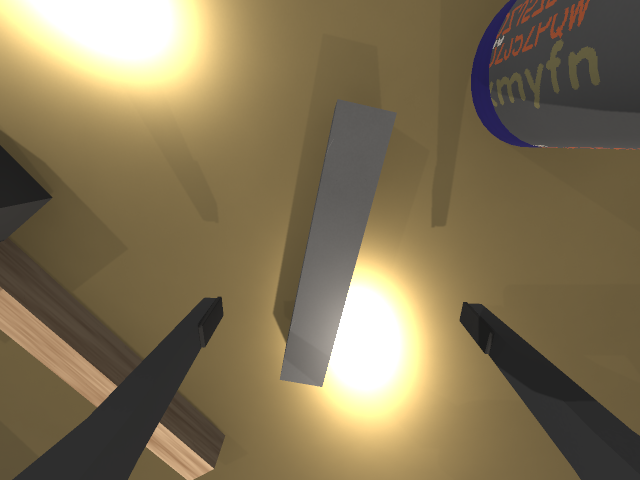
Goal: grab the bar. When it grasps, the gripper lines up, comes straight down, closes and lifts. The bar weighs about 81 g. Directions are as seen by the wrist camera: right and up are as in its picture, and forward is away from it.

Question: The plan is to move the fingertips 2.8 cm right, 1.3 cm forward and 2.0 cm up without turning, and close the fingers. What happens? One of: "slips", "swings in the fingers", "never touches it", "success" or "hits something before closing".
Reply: success

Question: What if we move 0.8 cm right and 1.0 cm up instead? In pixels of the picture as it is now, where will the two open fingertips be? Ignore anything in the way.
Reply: (240, 283) and (478, 288)

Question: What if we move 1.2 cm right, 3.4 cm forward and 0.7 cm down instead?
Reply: (265, 304) and (453, 309)

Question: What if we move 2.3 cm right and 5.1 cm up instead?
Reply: (275, 190) and (513, 195)

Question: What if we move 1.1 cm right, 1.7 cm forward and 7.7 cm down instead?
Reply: (256, 449) and (465, 454)
